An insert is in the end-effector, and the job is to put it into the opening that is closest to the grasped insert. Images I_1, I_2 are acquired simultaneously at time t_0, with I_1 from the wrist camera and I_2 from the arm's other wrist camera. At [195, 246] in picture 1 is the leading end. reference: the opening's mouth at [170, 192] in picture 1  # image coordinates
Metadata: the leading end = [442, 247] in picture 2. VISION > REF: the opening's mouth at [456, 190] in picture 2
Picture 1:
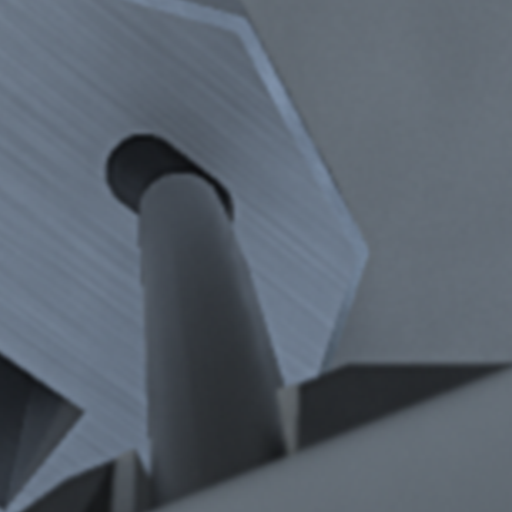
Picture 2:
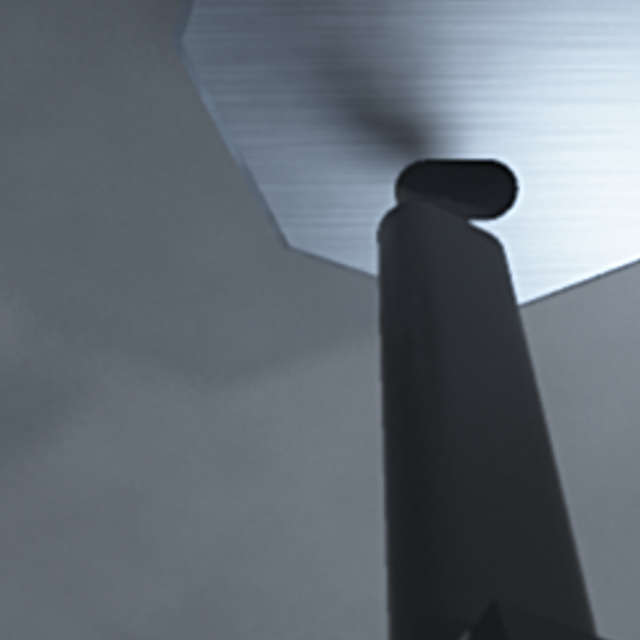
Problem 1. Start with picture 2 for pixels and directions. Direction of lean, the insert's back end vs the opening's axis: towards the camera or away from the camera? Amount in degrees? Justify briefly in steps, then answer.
If it were straight, the insert would be seen about 26° from end-on
It's seen about 28° from end-on
Its back end leans 28 - 26 = 2° away from the camera, so its leading end points towards the camera
So: 2° away

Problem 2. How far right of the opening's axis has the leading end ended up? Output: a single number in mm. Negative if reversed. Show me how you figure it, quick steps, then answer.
Leading end at [442, 247], opening at [456, 190]
Gap along the axis ≈ 18.6 mm
Pushed straight in, it lands at [434, 192]
Its miss has a component of 22.5 px left
Scale that way ≈ 6.83 px/mm
Offset = 22.5 / 6.83 = 3.3 mm
So: -3.3

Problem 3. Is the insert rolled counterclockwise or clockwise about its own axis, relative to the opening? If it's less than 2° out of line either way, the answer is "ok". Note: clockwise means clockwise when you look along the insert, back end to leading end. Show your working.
Across its leading end, its midline runs from [381, 219] to [500, 274]
Matched to the opening, that would run from [374, 249] to [509, 246]
So it's rolled about 28° clockwise
So: Clockwise
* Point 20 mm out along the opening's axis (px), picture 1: [171, 234]
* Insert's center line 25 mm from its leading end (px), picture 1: [206, 309]
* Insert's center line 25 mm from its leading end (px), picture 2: [456, 352]
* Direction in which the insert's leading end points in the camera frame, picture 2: [-0.08, -0.51, 0.85]
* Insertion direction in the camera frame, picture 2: [-0.08, -0.48, 0.87]
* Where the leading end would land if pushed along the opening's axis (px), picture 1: [191, 206]

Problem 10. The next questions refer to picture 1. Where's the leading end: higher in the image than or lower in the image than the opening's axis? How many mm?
1.9 mm lower

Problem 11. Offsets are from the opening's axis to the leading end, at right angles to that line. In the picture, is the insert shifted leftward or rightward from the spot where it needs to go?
It's shifted rightward.

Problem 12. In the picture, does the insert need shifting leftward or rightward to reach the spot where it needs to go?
It needs shifting leftward.
